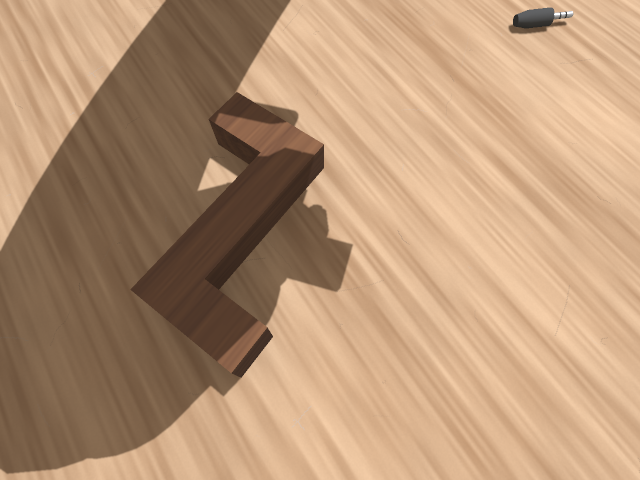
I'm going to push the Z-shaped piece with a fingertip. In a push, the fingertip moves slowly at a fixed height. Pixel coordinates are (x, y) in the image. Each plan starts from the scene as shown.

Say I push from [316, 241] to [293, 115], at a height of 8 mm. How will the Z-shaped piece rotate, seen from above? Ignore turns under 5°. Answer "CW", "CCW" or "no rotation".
CCW

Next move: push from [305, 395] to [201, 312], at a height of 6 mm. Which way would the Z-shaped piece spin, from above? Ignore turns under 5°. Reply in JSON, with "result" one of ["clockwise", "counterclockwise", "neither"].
{"result": "clockwise"}

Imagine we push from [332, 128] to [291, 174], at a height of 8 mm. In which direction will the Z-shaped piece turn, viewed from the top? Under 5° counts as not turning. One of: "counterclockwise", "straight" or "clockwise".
straight
